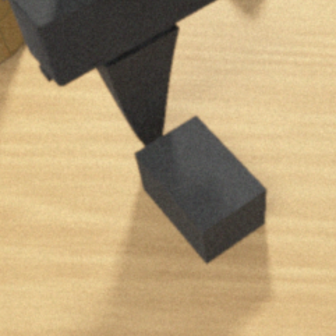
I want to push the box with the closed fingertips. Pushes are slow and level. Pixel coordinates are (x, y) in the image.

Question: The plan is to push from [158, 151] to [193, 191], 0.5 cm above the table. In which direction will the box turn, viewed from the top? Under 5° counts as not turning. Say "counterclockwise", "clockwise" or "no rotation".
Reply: no rotation
